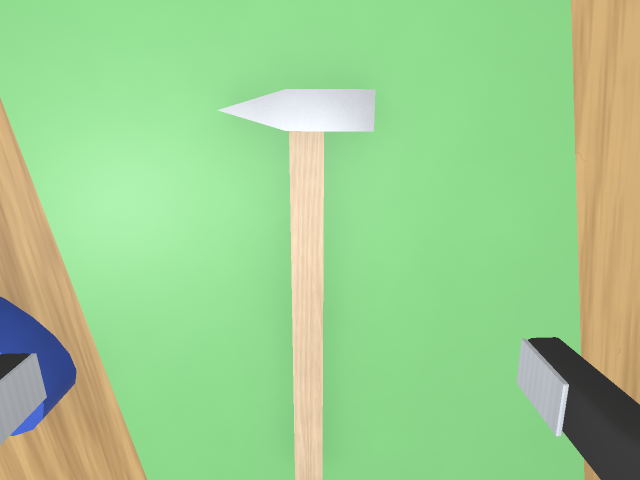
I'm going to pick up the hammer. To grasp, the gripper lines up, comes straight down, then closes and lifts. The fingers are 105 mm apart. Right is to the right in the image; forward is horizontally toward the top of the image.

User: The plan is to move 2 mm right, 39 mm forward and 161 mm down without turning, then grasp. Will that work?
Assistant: Yes

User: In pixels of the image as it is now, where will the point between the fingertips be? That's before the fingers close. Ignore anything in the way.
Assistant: [305, 142]

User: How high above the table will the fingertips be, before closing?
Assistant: 8 mm

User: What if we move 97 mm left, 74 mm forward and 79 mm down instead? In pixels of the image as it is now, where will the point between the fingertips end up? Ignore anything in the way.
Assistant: [14, 53]

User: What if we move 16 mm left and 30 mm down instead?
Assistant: [231, 309]

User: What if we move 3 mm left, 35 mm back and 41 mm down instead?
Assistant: [283, 390]

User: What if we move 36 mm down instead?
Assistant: [290, 300]

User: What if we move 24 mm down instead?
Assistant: [287, 319]

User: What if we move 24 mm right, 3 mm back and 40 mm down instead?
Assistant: [367, 304]
